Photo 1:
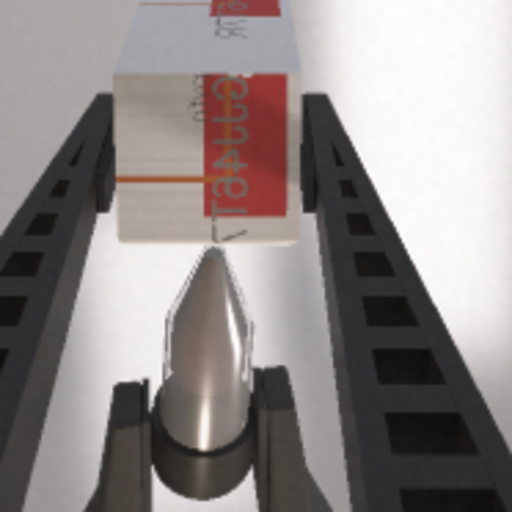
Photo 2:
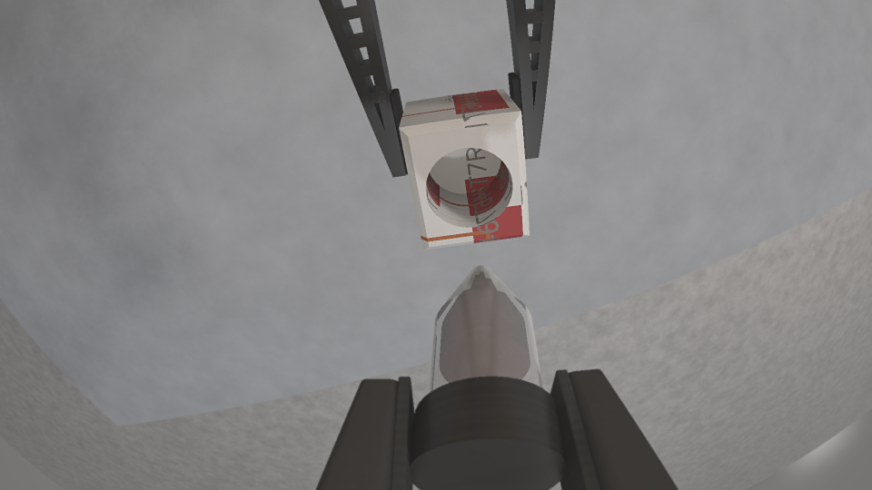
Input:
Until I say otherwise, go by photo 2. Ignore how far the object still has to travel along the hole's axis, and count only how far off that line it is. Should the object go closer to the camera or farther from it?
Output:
Closer
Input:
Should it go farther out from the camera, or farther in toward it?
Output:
Farther in toward the camera, 12.7 mm.
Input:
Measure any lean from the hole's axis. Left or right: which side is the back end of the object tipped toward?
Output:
Left
